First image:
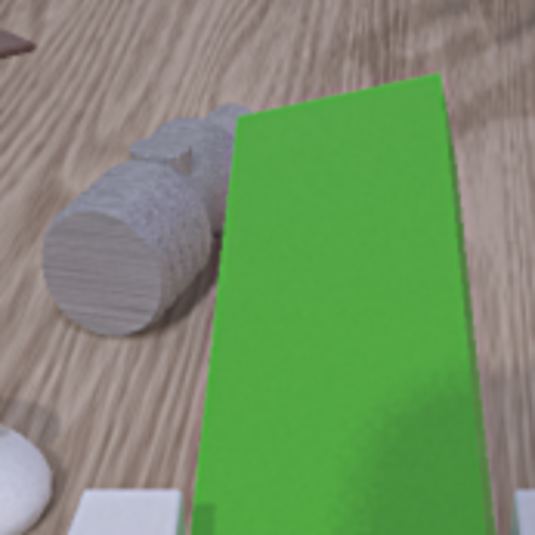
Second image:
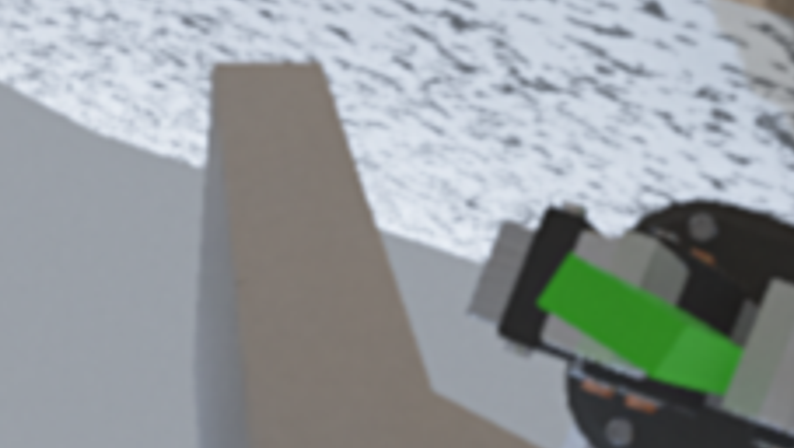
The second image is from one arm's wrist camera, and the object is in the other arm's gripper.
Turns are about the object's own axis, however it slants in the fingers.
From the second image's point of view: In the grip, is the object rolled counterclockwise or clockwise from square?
Clockwise

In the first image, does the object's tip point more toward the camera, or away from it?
Away
